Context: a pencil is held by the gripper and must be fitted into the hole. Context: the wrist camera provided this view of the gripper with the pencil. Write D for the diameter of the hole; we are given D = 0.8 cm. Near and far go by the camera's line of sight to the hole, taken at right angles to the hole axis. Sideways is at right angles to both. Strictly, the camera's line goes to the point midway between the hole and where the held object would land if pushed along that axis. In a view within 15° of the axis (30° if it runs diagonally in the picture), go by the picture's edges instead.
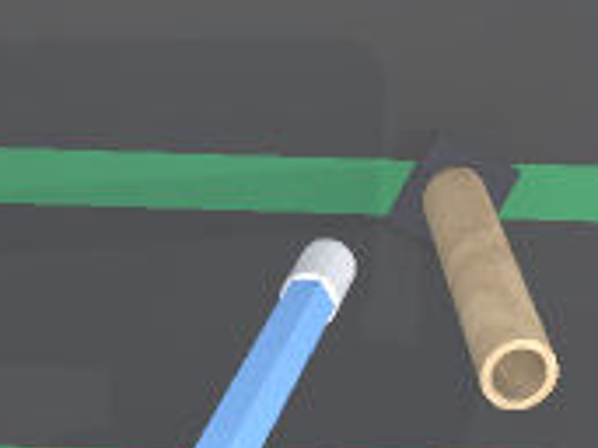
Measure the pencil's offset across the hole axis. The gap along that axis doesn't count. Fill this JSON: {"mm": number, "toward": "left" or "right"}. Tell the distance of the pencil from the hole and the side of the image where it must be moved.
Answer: {"mm": 20, "toward": "right"}
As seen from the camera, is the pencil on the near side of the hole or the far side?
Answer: near
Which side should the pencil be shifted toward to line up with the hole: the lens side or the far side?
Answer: the far side
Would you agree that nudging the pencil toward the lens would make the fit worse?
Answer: Yes
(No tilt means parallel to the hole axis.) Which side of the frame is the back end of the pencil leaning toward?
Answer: Left
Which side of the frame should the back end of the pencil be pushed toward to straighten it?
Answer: Right
